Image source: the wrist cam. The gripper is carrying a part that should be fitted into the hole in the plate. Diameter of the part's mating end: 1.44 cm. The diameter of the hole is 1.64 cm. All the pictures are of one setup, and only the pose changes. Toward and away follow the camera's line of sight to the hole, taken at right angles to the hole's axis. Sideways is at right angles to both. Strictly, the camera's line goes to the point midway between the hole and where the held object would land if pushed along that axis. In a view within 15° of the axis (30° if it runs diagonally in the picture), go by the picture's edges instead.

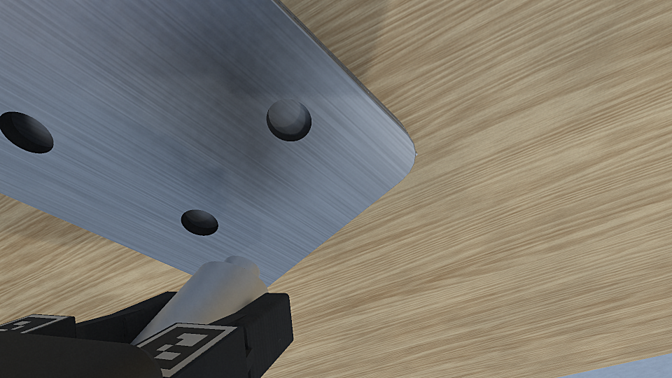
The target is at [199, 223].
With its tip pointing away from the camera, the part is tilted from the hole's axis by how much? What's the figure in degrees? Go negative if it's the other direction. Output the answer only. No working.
-9

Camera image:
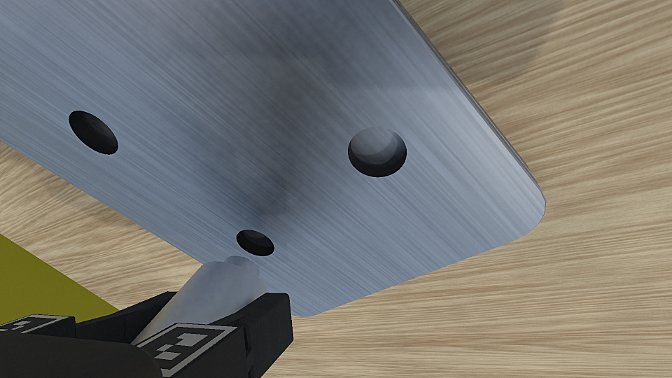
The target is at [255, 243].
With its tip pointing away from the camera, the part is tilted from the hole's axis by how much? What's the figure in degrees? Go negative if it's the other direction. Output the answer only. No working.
0

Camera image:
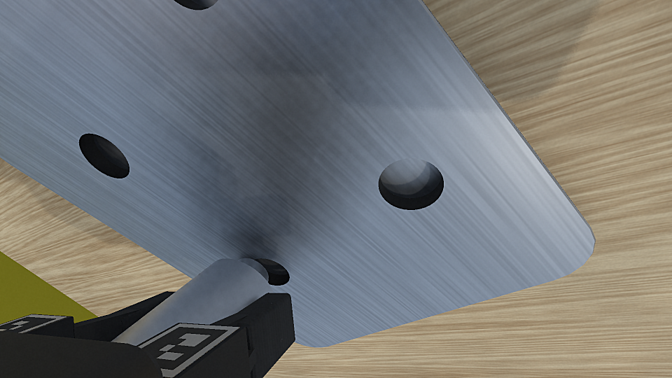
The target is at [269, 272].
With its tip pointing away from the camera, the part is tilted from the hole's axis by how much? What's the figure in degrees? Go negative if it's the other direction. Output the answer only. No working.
3

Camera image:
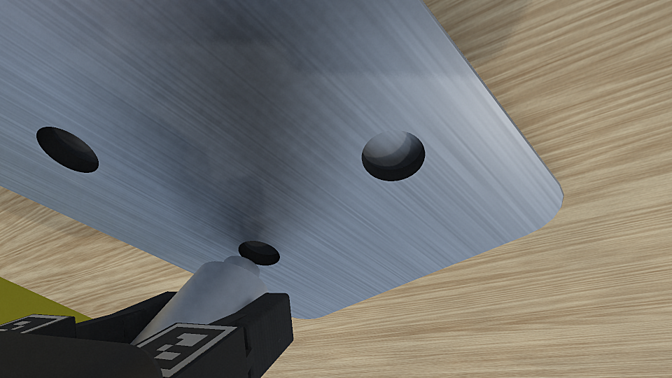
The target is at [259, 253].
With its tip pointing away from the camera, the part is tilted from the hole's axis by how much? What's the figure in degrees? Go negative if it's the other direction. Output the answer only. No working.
1

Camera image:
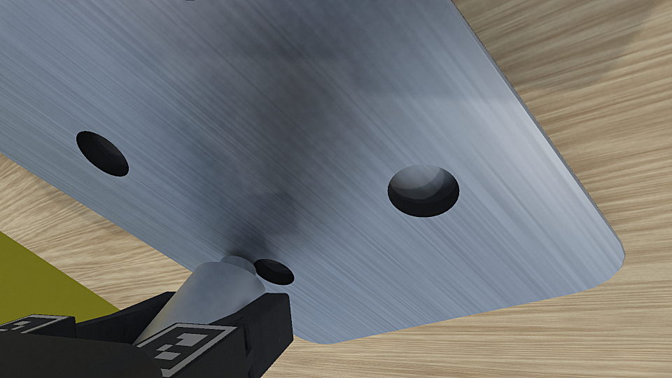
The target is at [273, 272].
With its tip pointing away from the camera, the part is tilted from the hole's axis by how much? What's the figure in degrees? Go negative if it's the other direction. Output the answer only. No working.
3

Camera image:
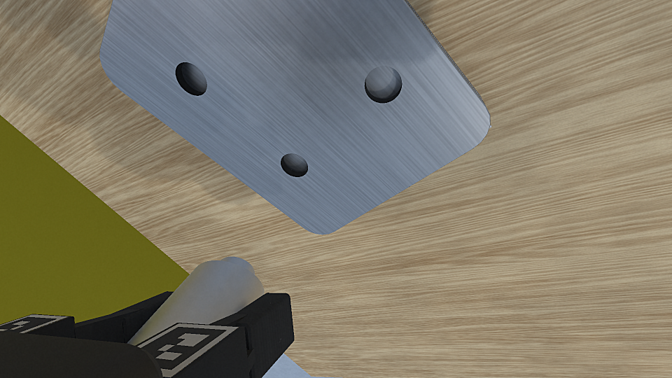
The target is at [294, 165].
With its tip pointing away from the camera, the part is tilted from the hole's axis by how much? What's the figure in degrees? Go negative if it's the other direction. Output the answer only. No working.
6

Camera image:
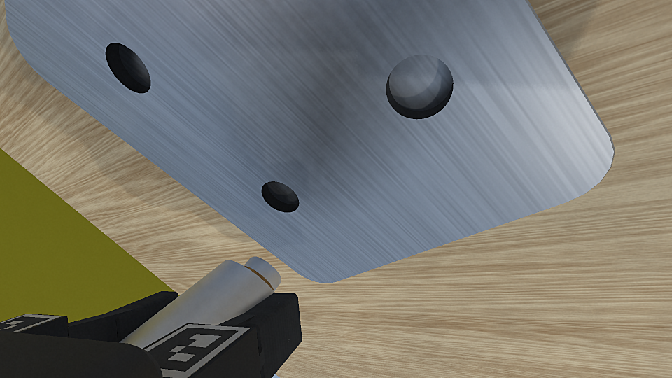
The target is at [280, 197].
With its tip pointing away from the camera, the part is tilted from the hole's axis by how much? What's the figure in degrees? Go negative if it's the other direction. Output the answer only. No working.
-9

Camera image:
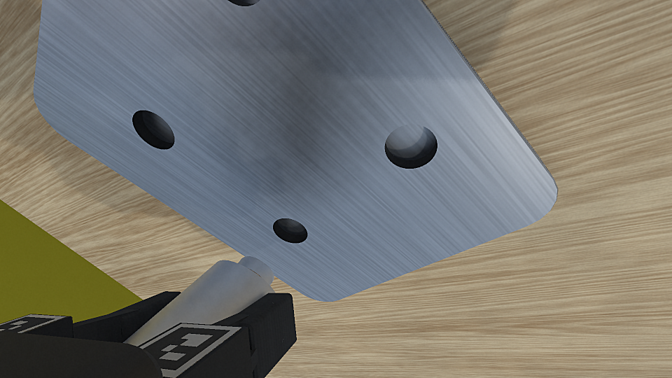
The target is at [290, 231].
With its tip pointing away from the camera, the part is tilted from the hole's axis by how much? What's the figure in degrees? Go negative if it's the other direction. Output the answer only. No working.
-6
